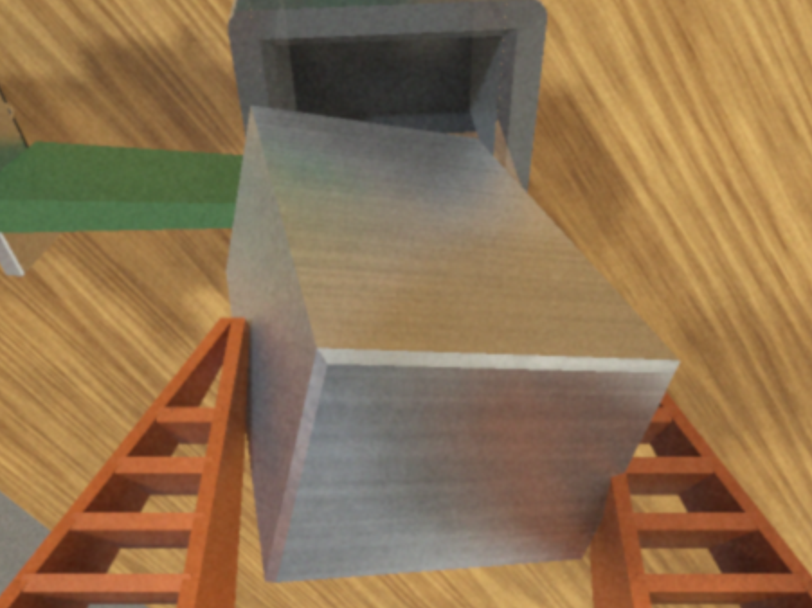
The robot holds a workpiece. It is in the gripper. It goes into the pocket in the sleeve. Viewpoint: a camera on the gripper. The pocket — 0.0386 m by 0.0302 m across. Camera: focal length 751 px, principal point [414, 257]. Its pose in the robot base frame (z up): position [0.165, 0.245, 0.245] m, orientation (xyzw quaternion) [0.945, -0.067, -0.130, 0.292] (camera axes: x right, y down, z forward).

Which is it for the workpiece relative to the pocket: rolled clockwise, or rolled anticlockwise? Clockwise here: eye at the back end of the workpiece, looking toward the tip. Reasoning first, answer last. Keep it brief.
Across its tip, its midline runs from [243, 191] to [447, 212]
Matched to the pocket, that would run from [243, 218] to [451, 186]
So it's rolled about 16° clockwise
Final answer: clockwise
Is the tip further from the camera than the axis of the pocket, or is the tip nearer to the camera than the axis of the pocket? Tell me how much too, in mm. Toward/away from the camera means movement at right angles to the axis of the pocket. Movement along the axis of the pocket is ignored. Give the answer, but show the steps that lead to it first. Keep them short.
Tip at [350, 202], pocket at [392, 125]
Gap along the axis ≈ 14.0 mm
Pushed straight in, it lands at [348, 157]
Its miss has a component of 29.1 px further from the camera
Scale that way ≈ 4.75 px/mm
Offset = 29.1 / 4.75 = 6.1 mm
Final answer: 6.1 mm further
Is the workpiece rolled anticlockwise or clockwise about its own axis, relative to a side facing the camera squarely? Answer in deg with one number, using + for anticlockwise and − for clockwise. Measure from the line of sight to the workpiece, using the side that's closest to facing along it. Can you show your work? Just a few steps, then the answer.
Across its tip, its midline runs from [243, 191] to [447, 212]
Square to the camera, that would run from [253, 246] to [446, 159]
So it's rolled about 34° clockwise
Final answer: -34
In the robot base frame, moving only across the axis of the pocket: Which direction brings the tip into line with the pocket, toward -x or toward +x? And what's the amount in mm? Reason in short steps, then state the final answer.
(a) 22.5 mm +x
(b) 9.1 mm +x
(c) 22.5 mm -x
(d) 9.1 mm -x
Move to the right ≈ 8.5 mm, along [0.94, -0.15, -0.29]
Move further from the camera ≈ -6.1 mm, along [-0.18, -0.98, -0.09]
x: 8.5 × 0.94 + -6.1 × -0.18 = 9.1 mm
Final answer: b
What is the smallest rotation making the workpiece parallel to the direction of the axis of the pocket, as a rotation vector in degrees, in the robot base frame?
[6, -12, -3]
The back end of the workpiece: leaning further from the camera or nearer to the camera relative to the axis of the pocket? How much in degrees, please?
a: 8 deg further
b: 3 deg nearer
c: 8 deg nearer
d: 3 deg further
c
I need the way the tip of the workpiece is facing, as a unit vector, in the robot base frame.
[-0.47, 0.03, -0.88]
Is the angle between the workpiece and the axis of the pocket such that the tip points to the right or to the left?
left
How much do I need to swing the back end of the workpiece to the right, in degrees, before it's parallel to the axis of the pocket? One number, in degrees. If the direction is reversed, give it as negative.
-11
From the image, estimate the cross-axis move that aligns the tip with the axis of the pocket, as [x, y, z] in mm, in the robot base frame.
[9.2, 4.7, -1.9]
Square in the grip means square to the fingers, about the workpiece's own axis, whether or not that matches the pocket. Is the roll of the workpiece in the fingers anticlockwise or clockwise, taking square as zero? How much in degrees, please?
14 deg clockwise
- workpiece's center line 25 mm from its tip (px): [385, 279]
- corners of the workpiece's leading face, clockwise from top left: [255, 109], [468, 140], [428, 278], [231, 264]
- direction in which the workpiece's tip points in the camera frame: [-0.27, -0.50, 0.82]
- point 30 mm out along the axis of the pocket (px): [406, 227]
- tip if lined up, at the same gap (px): [398, 167]
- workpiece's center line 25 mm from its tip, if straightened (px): [355, 303]
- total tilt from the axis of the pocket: 14 deg
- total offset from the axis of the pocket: 10.5 mm
